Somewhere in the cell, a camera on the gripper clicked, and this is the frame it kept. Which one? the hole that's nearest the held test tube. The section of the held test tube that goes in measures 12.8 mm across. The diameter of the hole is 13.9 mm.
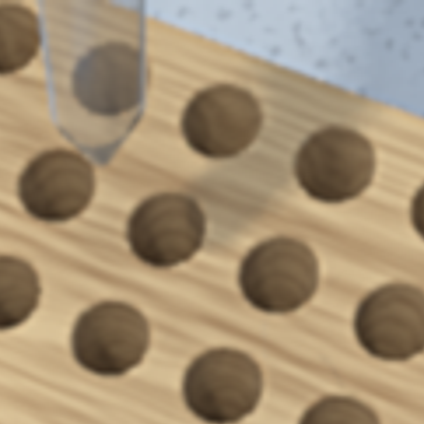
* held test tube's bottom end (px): [101, 155]
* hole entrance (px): [111, 337]
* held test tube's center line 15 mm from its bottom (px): [96, 82]
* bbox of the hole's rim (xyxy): [71, 299, 150, 375]
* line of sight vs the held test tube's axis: 34°
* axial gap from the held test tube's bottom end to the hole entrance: 41.5 mm
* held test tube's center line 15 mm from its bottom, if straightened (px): [96, 82]
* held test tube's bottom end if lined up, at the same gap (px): [101, 193]
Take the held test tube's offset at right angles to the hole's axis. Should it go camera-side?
Yes.
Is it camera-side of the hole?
No.
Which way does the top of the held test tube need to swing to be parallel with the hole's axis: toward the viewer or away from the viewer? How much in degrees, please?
0°
